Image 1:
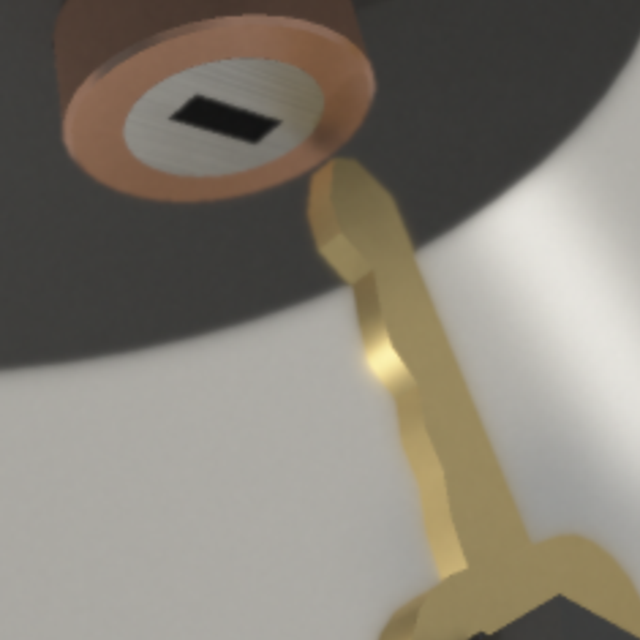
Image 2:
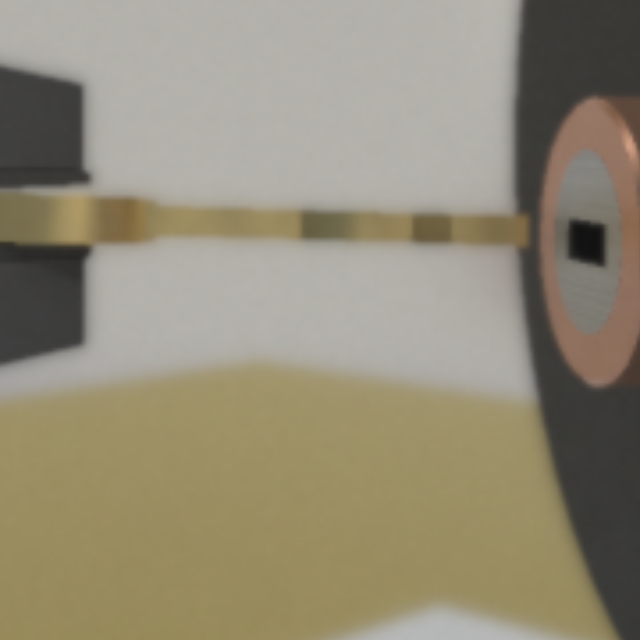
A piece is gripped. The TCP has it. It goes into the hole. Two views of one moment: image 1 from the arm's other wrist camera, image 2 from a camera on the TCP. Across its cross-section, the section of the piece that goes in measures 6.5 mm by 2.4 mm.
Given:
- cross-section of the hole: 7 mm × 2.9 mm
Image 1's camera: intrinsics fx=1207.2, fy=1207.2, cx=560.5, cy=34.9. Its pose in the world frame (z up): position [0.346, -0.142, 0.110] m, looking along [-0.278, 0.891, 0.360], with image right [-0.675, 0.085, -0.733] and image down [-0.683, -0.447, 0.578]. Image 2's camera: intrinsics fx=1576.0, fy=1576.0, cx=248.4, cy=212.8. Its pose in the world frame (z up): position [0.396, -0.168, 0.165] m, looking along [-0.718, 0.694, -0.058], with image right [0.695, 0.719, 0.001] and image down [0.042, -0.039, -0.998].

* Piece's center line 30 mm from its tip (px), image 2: [116, 219]
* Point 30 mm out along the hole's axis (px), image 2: [143, 247]
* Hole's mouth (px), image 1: [227, 119]
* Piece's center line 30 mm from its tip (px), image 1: [504, 604]
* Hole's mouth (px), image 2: [586, 242]
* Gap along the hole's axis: 1.3 mm
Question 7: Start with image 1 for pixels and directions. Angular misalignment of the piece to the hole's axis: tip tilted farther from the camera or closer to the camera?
Closer
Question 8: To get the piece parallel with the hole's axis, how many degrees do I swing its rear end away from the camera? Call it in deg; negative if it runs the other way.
-9
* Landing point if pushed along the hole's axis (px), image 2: [542, 230]
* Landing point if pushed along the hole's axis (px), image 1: [329, 152]
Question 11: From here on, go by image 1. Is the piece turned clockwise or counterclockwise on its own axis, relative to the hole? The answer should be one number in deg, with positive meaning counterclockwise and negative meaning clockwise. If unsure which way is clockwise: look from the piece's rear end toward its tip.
3
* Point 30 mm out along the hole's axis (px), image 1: [326, 598]
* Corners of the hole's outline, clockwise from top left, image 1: [166, 118], [195, 92], [284, 120], [255, 144]
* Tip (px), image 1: [333, 167]
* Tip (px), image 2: [525, 231]
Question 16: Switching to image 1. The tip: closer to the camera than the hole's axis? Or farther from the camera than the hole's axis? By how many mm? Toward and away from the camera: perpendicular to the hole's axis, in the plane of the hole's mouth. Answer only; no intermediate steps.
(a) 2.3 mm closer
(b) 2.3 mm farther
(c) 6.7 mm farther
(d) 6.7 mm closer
c
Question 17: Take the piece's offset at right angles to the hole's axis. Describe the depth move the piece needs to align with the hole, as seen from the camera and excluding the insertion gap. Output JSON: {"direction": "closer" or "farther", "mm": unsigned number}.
{"direction": "closer", "mm": 6.7}
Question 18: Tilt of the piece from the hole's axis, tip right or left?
Left
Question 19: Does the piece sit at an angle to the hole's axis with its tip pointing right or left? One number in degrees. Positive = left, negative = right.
6
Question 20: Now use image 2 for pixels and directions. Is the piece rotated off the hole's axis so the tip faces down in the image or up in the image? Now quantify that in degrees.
Down, 2°
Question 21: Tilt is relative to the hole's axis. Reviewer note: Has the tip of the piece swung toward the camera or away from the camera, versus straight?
The tip has swung 11° toward the camera.
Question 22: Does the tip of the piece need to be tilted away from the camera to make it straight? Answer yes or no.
yes
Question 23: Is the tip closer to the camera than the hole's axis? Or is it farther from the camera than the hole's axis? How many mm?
Farther, 8.9 mm
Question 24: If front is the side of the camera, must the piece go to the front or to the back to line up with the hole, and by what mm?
To the front, 8.9 mm.
